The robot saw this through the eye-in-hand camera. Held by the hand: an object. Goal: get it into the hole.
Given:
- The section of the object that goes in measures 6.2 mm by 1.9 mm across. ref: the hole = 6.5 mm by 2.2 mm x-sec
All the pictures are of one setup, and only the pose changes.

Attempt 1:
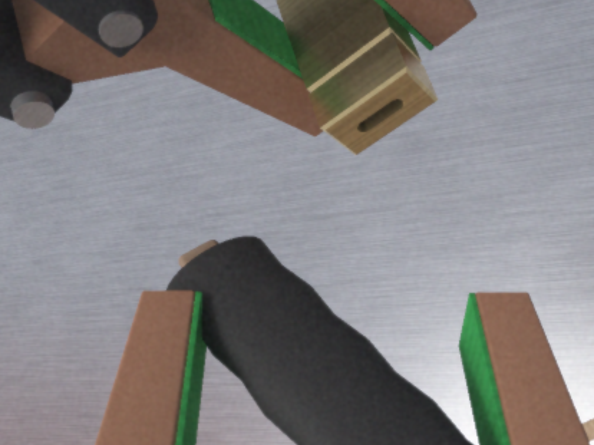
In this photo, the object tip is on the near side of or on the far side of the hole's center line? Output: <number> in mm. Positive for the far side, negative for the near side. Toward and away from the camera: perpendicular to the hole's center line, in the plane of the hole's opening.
11.9

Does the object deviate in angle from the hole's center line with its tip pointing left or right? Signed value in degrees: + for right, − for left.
-23

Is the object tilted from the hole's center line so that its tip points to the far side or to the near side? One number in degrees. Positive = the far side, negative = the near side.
13

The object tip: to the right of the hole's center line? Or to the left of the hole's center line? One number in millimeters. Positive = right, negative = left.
-27.4

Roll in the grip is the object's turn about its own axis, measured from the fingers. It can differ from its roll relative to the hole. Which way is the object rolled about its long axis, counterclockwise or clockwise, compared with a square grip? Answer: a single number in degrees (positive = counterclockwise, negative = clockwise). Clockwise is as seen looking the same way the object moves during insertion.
9

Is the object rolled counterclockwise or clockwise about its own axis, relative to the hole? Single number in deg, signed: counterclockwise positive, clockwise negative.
-36
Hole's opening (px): [380, 116]
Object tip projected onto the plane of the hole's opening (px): [193, 234]
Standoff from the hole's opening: 3.0 mm

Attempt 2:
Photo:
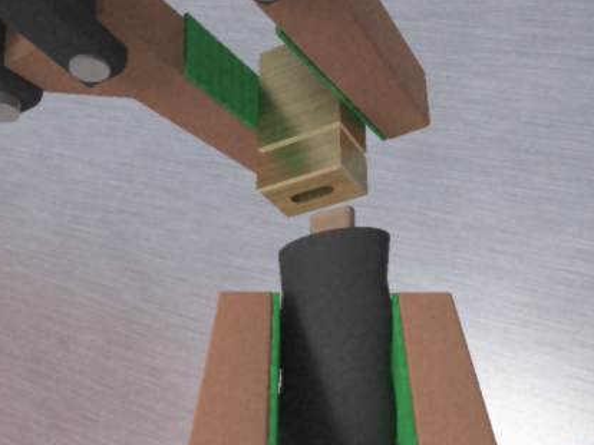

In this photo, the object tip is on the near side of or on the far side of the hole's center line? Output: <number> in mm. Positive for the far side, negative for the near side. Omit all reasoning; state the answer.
-1.4

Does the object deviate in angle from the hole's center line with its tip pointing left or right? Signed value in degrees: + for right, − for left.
0

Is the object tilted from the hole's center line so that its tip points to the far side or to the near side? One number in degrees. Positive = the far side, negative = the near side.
0

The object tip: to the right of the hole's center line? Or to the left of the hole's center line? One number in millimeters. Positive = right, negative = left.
2.6

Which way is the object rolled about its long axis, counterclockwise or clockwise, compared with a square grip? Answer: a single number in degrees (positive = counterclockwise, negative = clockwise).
27

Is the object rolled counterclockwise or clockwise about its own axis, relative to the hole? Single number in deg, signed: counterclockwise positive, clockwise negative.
-2
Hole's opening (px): [312, 194]
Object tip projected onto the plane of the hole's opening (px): [331, 188]
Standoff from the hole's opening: 3.7 mm
